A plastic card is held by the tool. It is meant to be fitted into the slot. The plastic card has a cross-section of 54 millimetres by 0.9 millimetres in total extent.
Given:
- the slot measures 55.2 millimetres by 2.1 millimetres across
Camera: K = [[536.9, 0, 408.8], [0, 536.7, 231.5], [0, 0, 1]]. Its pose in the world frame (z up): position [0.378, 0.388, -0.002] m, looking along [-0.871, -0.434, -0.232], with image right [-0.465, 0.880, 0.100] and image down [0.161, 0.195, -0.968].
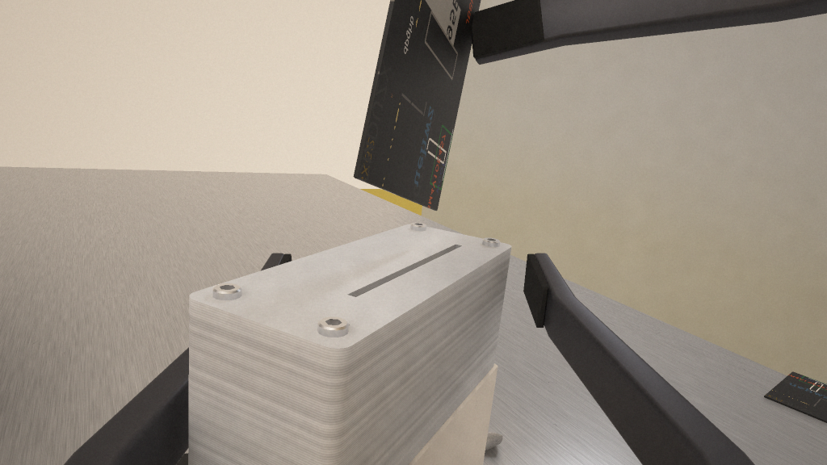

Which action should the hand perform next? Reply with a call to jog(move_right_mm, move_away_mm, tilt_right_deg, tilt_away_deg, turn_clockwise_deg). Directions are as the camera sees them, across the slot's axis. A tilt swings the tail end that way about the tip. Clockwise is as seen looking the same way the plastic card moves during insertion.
jog(4.4, 0.2, -6, -14, 6)

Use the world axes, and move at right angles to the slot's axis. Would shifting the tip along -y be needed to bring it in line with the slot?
no

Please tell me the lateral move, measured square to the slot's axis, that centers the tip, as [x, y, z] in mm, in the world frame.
[-2.1, 3.9, 0.0]

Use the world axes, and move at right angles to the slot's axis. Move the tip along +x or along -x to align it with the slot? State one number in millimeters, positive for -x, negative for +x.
2.1

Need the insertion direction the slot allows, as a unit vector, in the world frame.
[0.00, 0.00, -1.00]

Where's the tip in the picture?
(403, 197)

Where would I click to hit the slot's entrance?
(415, 265)

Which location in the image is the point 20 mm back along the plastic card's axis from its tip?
(420, 114)

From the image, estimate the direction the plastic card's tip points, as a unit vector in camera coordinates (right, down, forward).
[-0.20, 0.98, -0.01]

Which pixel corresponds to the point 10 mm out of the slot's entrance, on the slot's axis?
(419, 225)

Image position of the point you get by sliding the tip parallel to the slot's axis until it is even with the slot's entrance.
(397, 264)
